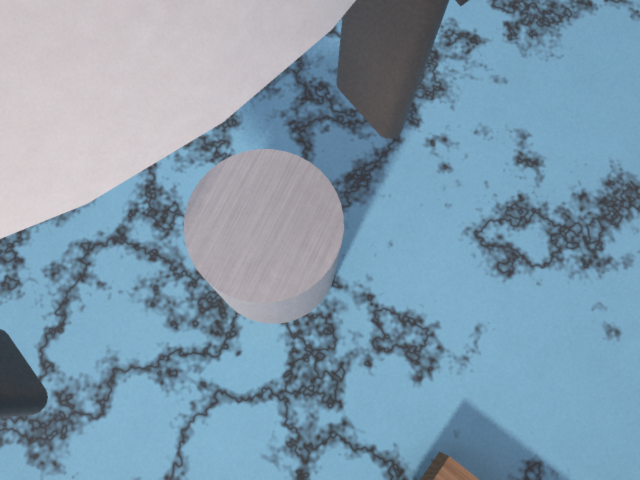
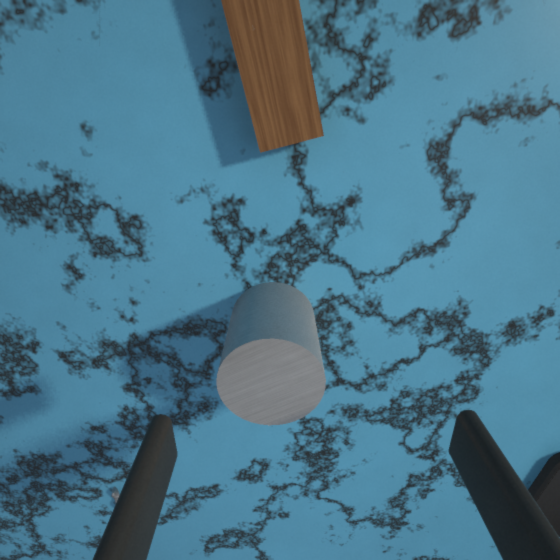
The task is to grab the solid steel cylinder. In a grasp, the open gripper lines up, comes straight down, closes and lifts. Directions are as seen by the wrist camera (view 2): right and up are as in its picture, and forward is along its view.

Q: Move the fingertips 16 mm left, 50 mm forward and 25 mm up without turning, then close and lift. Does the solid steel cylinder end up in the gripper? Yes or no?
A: Yes
